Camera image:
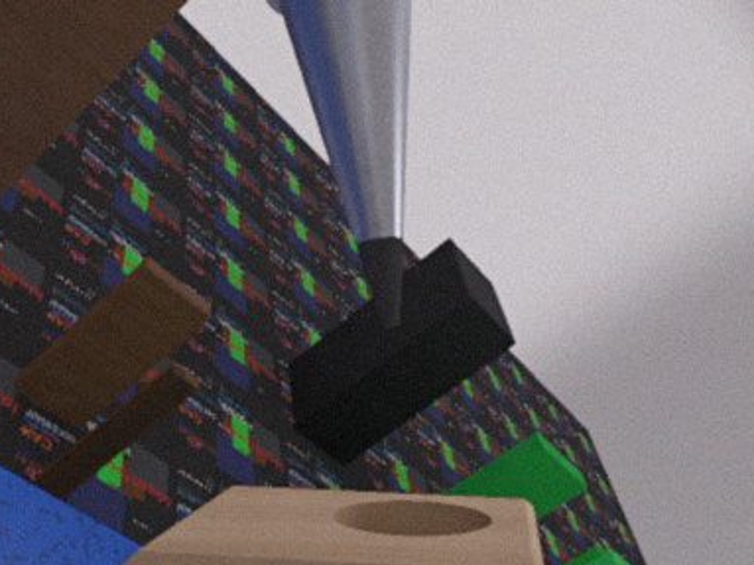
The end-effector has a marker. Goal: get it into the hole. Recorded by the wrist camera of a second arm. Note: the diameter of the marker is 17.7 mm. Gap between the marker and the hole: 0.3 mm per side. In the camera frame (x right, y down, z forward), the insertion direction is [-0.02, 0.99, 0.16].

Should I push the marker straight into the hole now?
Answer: Not yet. Tilt the marker's rear end 9 degrees right and 7 degrees toward the camera, pivoting on its leading end. Move the marker 2.9 mm right. Then push it straight in.
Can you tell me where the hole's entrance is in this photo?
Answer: (412, 516)
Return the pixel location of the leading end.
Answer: (391, 326)
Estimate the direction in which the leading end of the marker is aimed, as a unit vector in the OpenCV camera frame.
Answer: [0.14, 0.99, 0.03]
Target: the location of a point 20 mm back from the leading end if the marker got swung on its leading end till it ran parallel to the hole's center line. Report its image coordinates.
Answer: (395, 137)
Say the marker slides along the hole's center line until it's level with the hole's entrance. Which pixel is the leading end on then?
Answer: (386, 516)
